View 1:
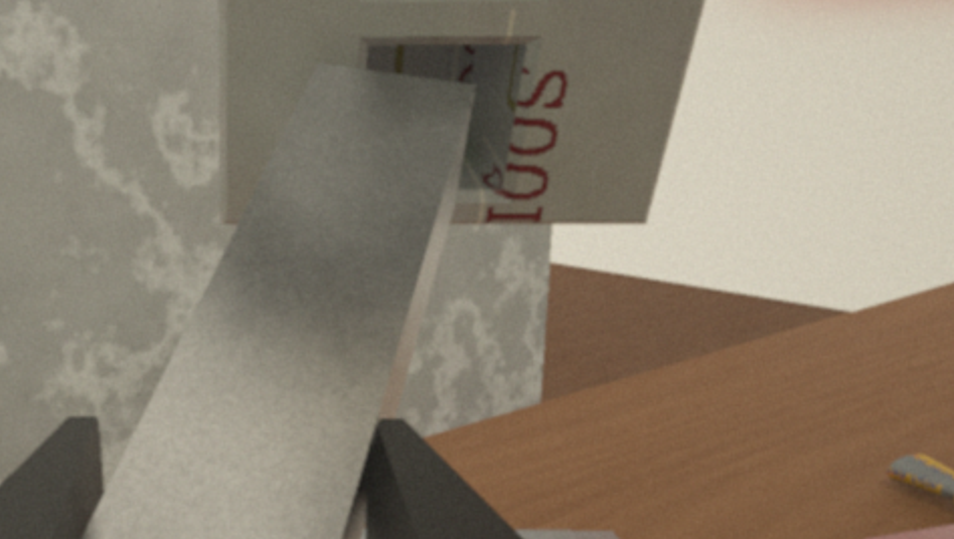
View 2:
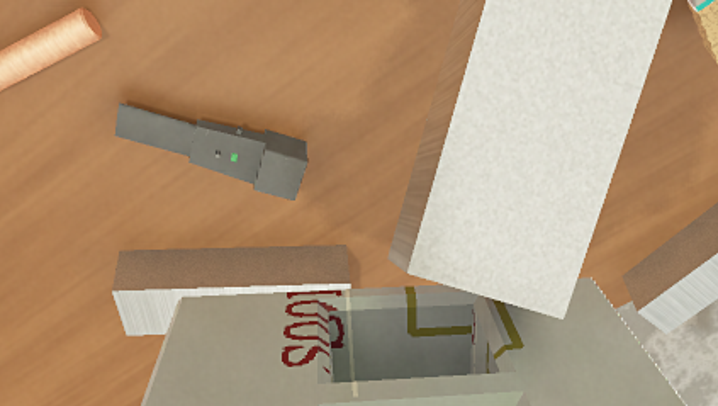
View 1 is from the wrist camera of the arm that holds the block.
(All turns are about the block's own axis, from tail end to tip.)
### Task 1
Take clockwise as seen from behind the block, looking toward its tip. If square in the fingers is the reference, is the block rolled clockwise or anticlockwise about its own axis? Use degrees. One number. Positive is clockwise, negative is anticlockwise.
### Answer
-3.0

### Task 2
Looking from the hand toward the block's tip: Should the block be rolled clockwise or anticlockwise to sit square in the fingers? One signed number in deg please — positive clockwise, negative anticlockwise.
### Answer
3.0

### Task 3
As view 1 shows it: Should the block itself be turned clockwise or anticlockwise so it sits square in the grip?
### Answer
Clockwise

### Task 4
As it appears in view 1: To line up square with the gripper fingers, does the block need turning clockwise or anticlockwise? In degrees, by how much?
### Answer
3.0° clockwise
